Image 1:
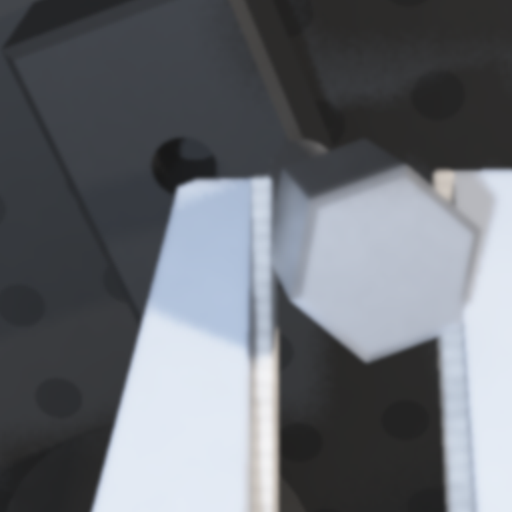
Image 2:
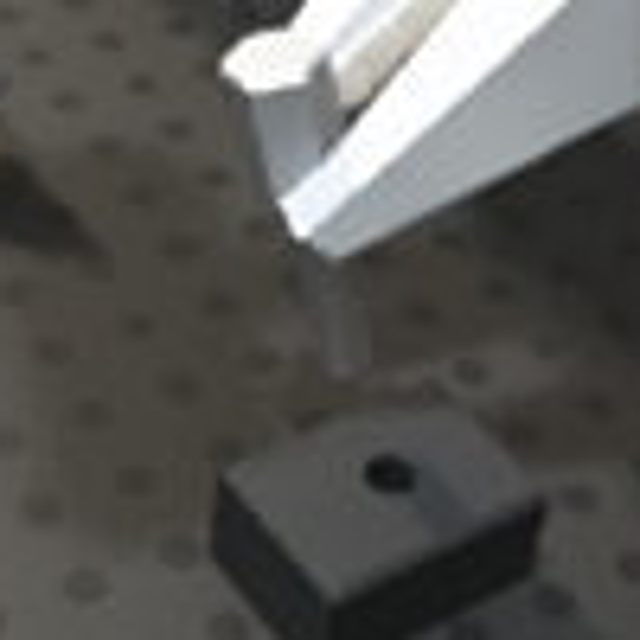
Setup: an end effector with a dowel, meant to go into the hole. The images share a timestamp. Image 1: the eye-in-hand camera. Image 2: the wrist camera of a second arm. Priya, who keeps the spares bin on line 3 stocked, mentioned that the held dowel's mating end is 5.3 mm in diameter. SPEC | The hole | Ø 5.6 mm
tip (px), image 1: (301, 173)
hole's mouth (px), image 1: (184, 167)
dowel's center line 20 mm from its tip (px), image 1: (338, 212)
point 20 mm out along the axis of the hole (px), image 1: (154, 279)
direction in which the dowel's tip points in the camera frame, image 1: [-0.10, -0.14, 0.98]
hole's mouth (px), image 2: (389, 475)
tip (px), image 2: (347, 361)
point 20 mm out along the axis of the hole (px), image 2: (419, 336)
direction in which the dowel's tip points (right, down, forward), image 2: [0.20, 0.79, 0.58]
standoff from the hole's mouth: 7.3 mm
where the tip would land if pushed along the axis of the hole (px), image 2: (338, 409)
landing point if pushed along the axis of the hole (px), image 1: (304, 137)

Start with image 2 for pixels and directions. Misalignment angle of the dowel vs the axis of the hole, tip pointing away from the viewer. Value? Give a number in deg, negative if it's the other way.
-1

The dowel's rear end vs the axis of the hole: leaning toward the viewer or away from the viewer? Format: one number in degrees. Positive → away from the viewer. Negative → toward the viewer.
+1

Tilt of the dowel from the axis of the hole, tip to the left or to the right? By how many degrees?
19° right

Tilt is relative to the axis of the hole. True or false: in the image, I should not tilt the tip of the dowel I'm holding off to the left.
False

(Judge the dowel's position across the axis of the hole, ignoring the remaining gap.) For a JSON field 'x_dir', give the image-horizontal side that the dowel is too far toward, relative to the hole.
left

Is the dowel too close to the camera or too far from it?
Too far

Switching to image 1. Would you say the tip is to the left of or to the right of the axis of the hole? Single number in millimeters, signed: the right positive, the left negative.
+9.5

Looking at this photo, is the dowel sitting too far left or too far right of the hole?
It's sitting too far right.
